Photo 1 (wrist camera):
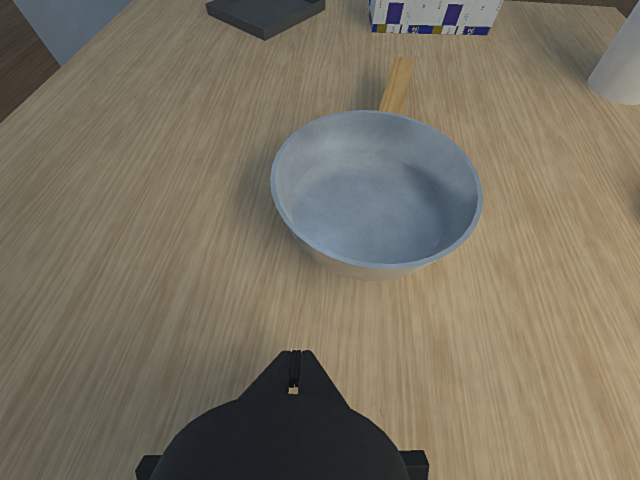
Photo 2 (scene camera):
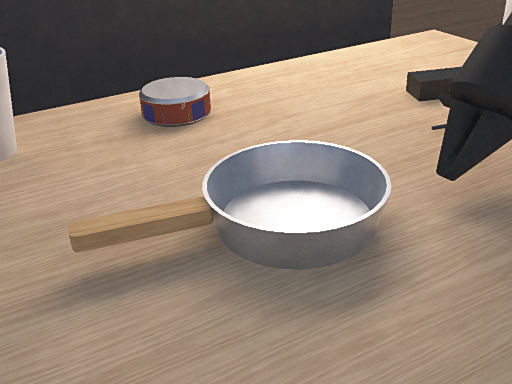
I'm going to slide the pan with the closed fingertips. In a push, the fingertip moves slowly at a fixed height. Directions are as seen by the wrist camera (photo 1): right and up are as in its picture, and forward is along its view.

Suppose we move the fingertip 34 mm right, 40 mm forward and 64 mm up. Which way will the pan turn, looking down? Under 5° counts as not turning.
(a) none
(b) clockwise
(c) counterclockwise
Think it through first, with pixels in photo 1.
The push goes from (296, 354) to (350, 239).
In photo 1, it goes mostly up.
The center of mass is at (370, 191). Projected to the push's height, it's at (373, 182).
The push's line passes through the center of mass.
Pushing up, through the center of mass, slides it with almost no turn.
Answer: a

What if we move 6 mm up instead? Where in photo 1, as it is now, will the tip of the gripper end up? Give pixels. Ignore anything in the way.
(296, 344)
